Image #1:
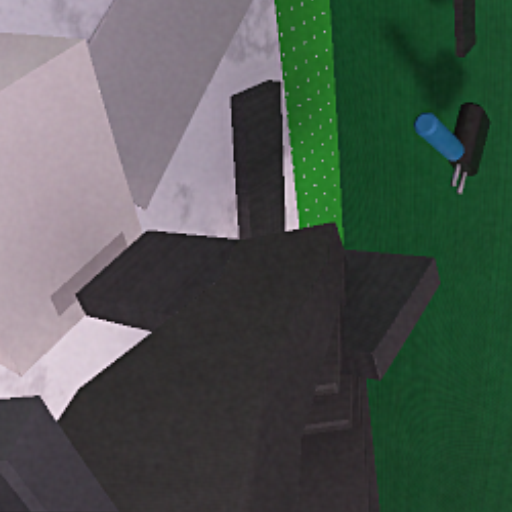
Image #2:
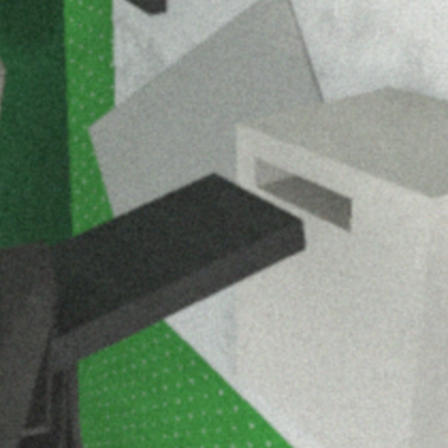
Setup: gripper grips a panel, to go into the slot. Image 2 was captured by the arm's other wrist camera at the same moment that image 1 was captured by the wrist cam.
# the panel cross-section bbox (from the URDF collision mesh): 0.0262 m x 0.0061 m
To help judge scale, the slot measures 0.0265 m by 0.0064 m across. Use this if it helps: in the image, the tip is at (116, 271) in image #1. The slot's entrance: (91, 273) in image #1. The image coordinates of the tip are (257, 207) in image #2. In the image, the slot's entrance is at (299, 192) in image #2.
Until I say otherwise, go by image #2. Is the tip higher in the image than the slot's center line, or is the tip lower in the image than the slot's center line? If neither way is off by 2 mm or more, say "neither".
neither

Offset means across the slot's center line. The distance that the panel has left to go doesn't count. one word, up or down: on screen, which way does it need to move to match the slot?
up

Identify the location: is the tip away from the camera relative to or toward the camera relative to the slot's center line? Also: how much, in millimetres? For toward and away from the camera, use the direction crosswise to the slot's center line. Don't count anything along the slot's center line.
away, 2.4 mm

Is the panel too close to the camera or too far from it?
Too far

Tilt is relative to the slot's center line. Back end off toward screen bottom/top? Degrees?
Toward screen bottom, 9.0°

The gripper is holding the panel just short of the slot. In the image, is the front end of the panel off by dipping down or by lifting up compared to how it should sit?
up

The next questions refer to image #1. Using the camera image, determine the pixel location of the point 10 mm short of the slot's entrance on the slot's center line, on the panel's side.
(120, 284)

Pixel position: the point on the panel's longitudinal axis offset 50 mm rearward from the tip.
(289, 299)

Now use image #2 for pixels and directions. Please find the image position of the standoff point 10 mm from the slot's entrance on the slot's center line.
(254, 204)

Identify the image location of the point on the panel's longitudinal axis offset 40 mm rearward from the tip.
(68, 297)

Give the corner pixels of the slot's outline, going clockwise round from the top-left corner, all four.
(255, 156), (352, 199), (350, 233), (254, 186)

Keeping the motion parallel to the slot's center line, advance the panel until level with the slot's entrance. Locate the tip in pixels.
(292, 197)

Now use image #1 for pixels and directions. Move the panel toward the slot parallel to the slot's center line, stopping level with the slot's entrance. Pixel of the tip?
(94, 263)
